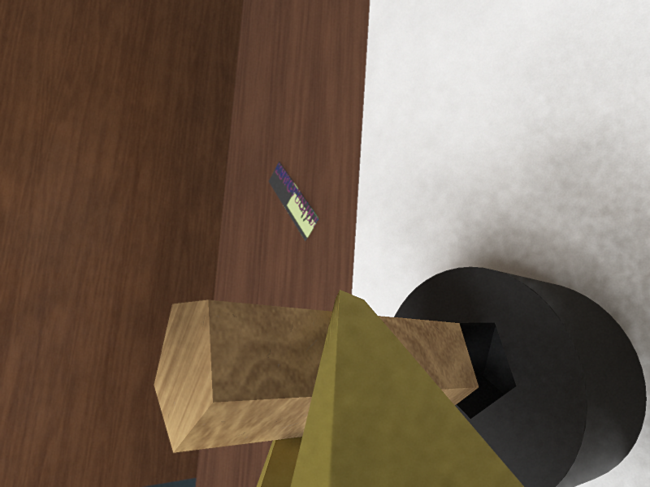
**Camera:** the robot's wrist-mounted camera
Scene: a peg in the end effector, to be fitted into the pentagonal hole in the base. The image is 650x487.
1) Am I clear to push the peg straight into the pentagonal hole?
Yes. It's lined up and straight, so slide it straight in.

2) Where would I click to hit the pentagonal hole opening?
(468, 364)

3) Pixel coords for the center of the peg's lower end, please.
(434, 365)

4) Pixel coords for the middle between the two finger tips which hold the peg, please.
(325, 345)

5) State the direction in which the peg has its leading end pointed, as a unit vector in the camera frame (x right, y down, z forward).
[0.78, 0.16, 0.61]

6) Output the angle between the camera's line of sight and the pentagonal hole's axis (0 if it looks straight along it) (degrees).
34°

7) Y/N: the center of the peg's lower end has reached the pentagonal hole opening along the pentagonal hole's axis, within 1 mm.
no

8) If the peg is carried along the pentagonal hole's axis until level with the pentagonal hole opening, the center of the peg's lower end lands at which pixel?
(469, 365)

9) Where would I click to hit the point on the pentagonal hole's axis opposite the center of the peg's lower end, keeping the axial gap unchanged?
(434, 365)
